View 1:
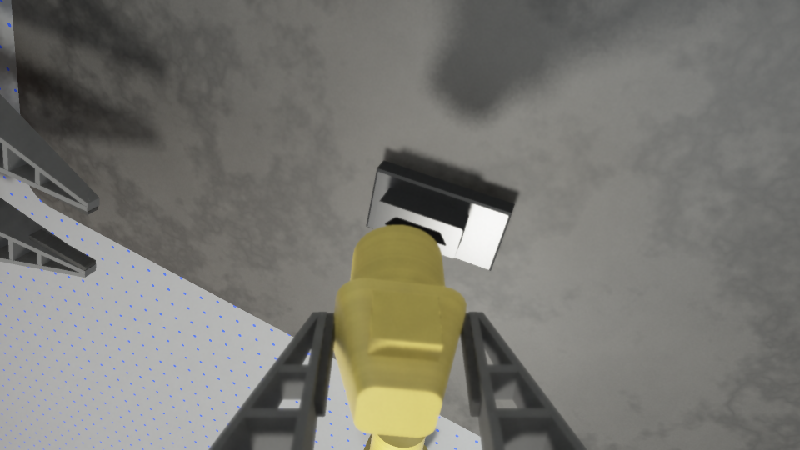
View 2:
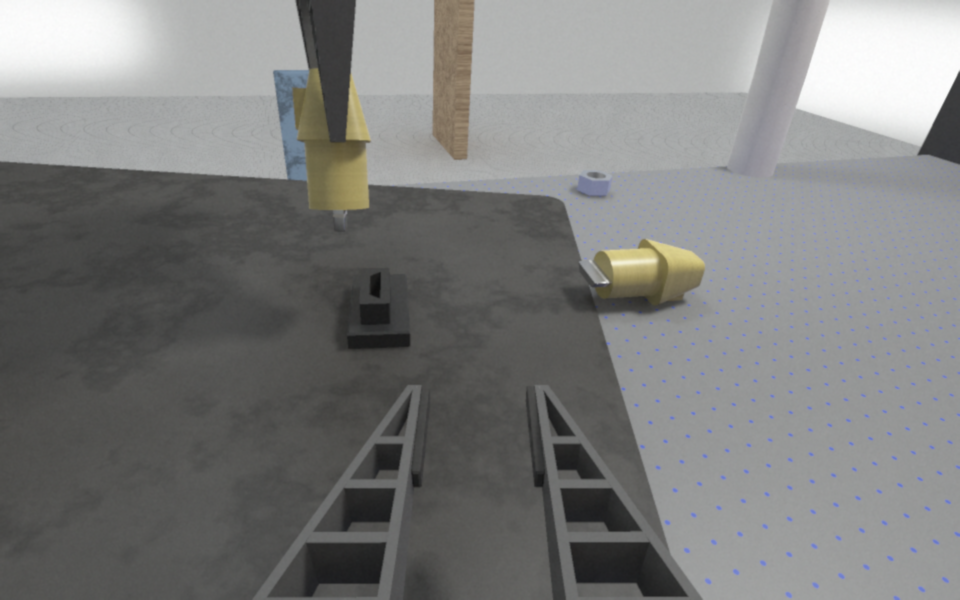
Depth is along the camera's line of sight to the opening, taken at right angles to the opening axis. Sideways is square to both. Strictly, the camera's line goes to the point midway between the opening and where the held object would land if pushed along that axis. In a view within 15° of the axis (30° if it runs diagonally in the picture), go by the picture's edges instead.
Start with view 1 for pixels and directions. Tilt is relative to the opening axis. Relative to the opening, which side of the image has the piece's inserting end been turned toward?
Left
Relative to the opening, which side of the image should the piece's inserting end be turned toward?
Right
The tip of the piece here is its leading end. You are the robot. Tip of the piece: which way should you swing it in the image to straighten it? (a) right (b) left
a
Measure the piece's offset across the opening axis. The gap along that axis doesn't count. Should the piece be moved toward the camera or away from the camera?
away from the camera
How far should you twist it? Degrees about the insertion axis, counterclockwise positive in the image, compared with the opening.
-2.8
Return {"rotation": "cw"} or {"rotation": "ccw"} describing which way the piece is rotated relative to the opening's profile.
{"rotation": "ccw"}
